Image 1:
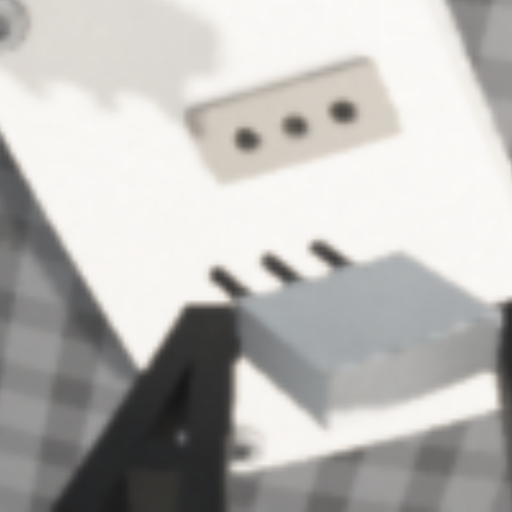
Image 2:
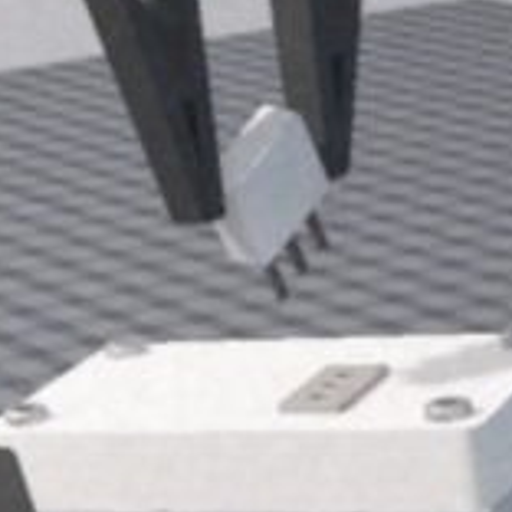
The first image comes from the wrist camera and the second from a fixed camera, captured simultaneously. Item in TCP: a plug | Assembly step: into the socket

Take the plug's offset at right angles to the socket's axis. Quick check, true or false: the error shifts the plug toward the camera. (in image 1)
False
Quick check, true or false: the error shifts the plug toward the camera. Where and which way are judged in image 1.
False
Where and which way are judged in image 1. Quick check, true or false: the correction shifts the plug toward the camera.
True
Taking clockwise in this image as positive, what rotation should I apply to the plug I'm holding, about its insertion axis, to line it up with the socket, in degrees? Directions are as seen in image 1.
-21°
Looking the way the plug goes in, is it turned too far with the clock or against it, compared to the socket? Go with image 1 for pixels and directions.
With it
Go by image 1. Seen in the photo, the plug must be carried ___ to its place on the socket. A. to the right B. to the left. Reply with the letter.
A
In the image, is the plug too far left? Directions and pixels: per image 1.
Yes
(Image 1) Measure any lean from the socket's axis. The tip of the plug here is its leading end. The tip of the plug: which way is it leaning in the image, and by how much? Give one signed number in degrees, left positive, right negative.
29°
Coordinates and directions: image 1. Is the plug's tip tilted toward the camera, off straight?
No.
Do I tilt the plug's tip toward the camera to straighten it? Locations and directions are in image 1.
Yes.
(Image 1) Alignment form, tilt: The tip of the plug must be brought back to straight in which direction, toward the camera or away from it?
The tip must be brought back 13° toward the camera.
